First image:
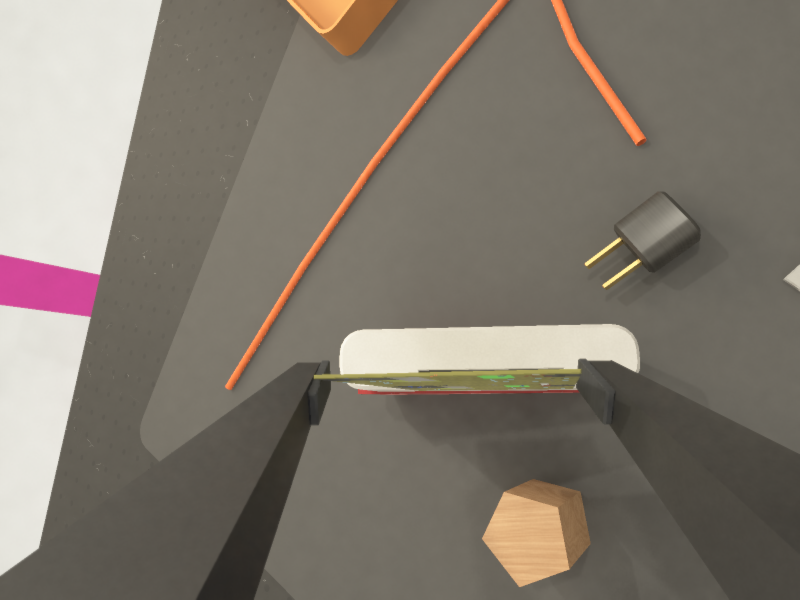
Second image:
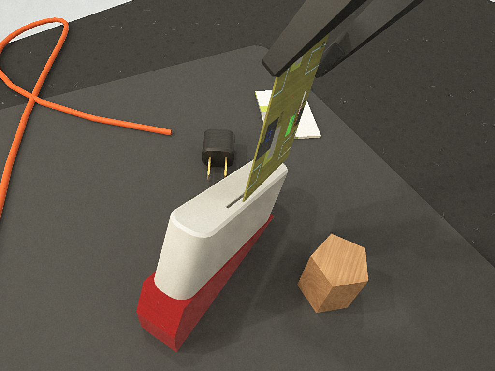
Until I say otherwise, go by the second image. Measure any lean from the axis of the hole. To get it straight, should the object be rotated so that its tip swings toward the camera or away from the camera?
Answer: Toward the camera
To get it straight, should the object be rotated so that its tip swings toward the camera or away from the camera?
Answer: Toward the camera
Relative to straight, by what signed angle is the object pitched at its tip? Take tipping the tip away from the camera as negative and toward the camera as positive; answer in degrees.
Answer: -10°
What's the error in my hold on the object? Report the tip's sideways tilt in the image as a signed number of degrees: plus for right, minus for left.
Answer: 3°
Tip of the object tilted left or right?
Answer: Right
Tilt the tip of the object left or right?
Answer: Left
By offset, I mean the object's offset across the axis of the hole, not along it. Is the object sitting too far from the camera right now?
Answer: No
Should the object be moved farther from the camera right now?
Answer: Yes
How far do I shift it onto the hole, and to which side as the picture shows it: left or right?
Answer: 6.6 mm to the left
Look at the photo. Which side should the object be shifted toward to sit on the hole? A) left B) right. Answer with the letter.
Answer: A
